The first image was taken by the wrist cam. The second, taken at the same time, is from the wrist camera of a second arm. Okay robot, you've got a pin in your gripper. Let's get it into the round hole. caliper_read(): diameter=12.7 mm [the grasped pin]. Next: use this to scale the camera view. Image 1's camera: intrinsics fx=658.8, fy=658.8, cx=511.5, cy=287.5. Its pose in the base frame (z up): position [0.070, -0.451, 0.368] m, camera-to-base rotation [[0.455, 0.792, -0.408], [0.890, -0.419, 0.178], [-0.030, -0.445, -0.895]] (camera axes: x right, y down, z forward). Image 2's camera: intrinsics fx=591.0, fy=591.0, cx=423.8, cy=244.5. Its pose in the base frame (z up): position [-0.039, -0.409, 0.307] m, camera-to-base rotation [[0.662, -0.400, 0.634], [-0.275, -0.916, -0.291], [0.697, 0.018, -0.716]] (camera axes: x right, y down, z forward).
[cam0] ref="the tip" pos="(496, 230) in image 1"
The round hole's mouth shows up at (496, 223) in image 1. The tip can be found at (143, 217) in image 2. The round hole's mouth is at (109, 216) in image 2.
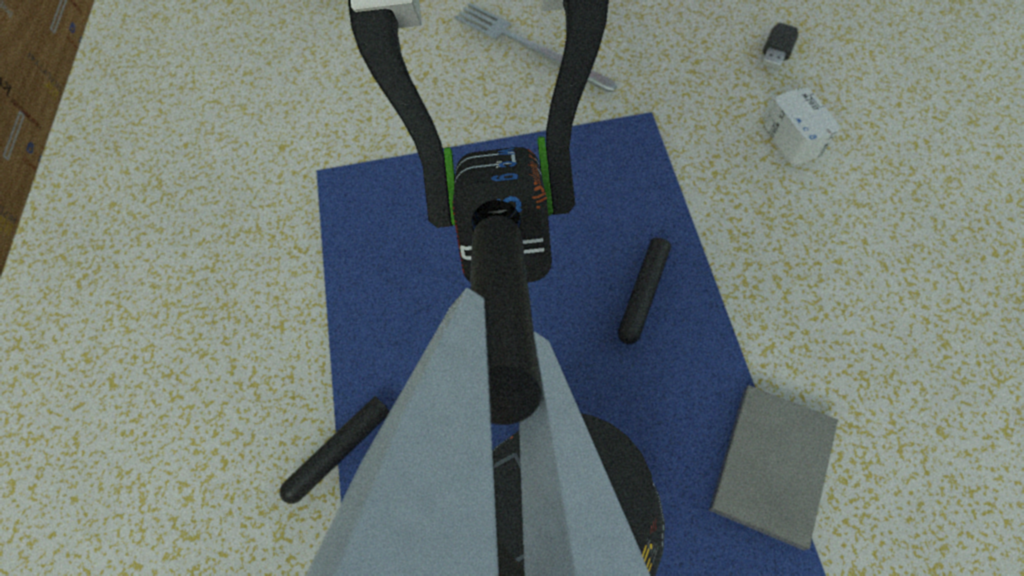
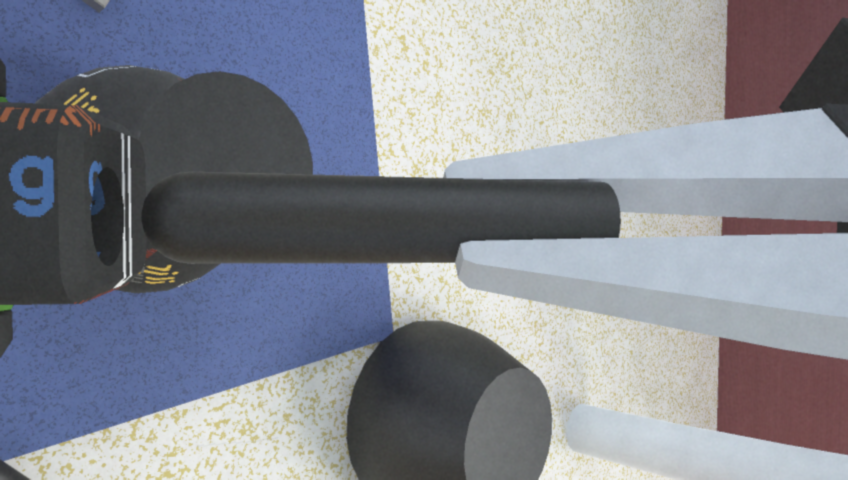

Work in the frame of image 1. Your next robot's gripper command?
It's lined up and straight, so guide it straight in.
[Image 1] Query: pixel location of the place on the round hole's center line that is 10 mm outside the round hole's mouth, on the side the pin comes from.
(497, 240)
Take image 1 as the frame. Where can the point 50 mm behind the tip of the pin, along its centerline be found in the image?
(501, 341)
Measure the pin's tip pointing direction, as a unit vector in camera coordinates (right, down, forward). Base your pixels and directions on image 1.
[-0.04, -0.50, 0.87]
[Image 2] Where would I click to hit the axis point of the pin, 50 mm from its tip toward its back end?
(498, 221)
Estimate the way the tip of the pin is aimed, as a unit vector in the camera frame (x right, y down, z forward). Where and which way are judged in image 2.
[-0.98, 0.00, -0.19]
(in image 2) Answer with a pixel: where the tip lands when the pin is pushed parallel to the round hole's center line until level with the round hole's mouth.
(109, 216)
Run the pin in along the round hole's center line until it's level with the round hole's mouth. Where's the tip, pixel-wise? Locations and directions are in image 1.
(496, 223)
